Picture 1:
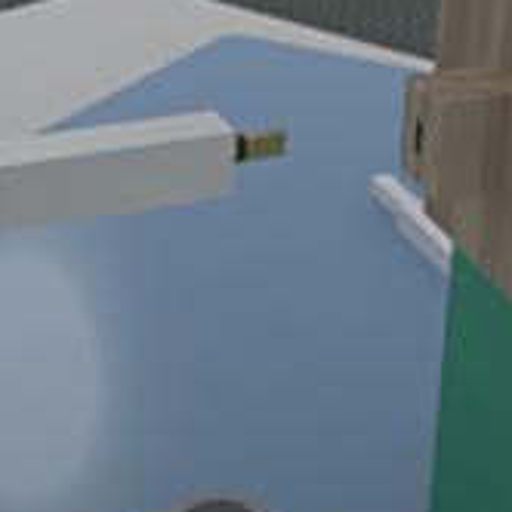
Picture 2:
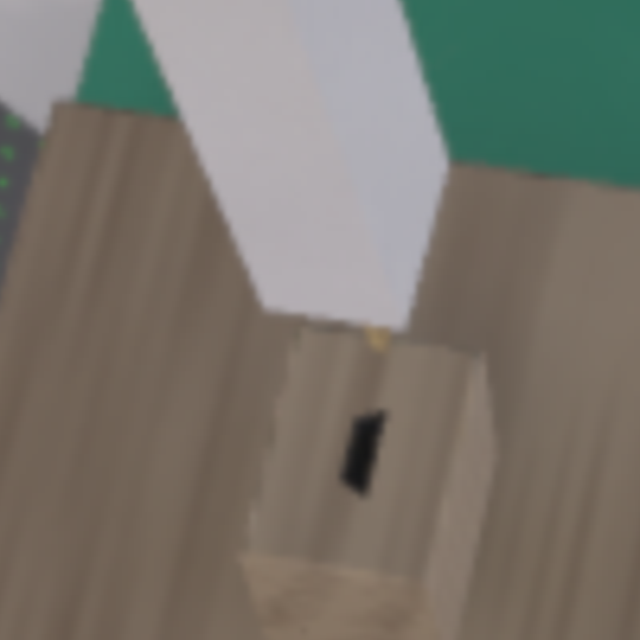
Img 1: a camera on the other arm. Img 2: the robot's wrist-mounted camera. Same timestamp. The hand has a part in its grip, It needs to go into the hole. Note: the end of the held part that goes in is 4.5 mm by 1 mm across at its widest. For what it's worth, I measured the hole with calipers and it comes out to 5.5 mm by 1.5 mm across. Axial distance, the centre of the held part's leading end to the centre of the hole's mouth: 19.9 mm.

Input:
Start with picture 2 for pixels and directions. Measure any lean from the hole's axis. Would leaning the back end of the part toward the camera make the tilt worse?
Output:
No

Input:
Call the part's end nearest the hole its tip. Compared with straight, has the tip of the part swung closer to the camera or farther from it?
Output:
closer

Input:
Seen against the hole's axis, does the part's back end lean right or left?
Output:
Left

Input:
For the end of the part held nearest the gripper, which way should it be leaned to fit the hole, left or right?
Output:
right

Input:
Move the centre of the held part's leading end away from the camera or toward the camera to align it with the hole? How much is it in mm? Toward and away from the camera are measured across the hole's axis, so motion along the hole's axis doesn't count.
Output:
Away, 1.4 mm

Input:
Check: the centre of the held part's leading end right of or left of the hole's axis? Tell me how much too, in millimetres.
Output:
Right, 2.9 mm

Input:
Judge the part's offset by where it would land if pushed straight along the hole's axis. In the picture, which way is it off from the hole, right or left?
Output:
right
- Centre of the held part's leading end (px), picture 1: (284, 142)
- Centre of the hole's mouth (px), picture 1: (418, 137)
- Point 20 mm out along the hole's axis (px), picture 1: (291, 153)
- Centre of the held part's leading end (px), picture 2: (386, 317)
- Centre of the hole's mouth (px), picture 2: (362, 451)
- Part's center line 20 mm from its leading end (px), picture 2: (321, 138)
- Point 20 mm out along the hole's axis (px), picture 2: (328, 303)
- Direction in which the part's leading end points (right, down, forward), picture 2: [0.14, 0.37, 0.92]
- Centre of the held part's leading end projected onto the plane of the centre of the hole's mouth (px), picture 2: (415, 463)
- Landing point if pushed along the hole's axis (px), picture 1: (408, 127)

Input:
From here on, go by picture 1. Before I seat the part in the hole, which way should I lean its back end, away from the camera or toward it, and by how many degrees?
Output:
Away from the camera, by 4 degrees.
